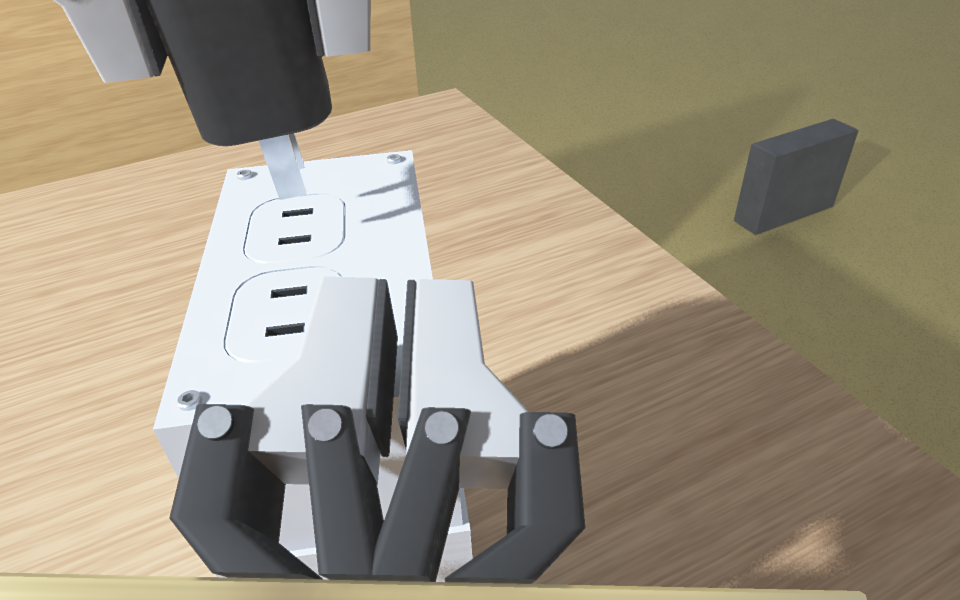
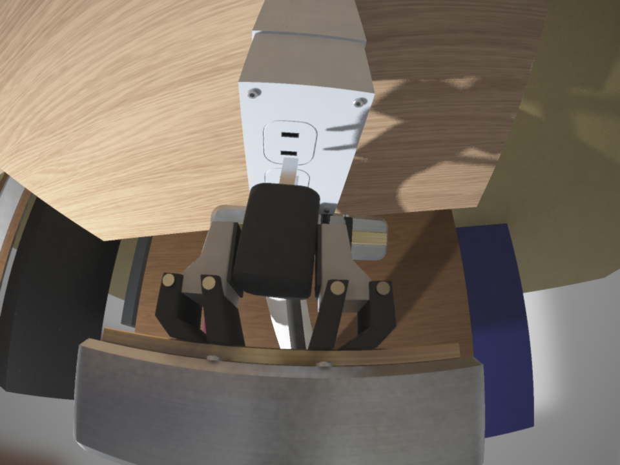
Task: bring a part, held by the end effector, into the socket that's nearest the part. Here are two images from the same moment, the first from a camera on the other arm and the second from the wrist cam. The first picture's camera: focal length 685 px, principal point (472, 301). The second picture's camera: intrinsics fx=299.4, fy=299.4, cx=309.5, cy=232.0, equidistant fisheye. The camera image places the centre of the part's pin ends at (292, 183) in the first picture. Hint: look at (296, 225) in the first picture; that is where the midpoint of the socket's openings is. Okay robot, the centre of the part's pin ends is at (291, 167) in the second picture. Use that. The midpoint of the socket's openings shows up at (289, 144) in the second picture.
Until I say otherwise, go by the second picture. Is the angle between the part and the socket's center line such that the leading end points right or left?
Right

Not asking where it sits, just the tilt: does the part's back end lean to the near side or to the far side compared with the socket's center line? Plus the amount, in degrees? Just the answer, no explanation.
1° to the far side

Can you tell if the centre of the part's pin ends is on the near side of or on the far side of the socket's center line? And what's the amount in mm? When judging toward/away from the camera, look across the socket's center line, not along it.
1.3 mm to the far side

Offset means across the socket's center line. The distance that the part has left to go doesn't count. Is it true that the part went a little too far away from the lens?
Yes

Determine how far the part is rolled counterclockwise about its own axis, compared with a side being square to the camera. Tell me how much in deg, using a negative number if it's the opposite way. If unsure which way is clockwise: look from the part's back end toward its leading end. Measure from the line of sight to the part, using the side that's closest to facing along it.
7

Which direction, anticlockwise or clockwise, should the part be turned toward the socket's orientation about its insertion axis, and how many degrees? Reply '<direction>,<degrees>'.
clockwise,4

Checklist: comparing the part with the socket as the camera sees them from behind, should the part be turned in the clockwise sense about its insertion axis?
Yes
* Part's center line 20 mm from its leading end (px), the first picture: (266, 104)
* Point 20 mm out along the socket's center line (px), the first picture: (278, 153)
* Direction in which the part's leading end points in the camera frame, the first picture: [0.11, 0.75, 0.65]
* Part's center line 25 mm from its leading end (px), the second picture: (283, 216)
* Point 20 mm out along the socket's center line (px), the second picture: (286, 178)
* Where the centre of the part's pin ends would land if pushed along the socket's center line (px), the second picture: (293, 146)
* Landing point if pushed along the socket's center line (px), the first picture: (303, 227)
